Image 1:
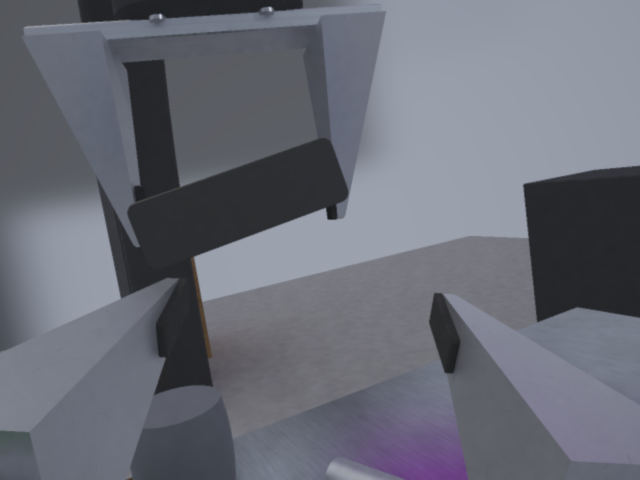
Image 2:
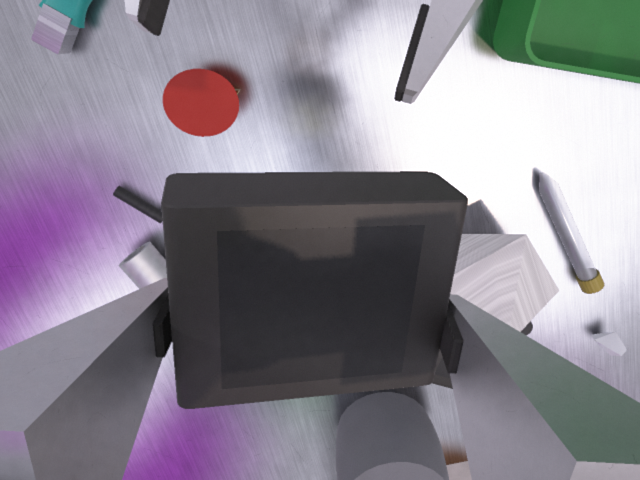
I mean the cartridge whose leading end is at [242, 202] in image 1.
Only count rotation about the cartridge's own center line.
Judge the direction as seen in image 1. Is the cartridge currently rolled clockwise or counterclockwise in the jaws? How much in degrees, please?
counterclockwise, 12°
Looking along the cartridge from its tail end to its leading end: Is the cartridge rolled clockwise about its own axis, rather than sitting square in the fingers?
yes
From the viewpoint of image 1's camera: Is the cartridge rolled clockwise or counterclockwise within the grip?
counterclockwise
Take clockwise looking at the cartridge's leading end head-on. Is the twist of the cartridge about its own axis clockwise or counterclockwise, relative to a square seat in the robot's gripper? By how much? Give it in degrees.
counterclockwise, 12°
